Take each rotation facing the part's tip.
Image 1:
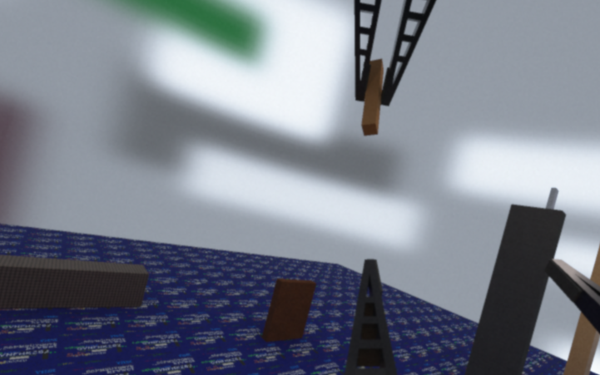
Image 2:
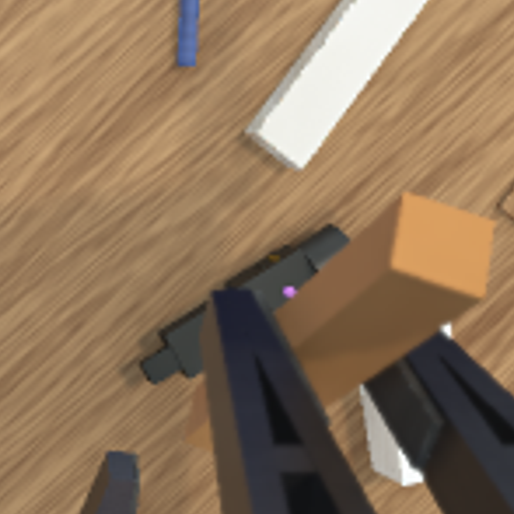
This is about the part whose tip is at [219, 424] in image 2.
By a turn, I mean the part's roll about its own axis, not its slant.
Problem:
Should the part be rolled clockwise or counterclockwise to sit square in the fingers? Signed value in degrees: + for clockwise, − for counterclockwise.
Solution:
22
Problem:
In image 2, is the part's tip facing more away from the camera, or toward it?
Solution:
away
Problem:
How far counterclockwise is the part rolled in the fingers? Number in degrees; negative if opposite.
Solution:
22
